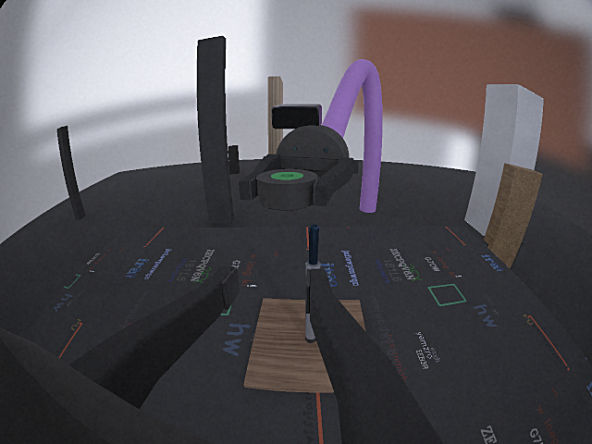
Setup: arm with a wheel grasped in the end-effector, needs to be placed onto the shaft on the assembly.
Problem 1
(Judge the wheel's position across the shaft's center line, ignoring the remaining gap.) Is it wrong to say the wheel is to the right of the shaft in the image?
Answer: Yes
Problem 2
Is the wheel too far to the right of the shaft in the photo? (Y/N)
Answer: N
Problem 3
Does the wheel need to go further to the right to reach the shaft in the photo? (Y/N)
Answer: Y
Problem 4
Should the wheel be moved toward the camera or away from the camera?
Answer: toward the camera
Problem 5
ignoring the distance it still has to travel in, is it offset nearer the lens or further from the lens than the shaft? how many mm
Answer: further from the lens, 3 mm
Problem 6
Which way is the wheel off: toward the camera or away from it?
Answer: Away from the camera, 3 mm.
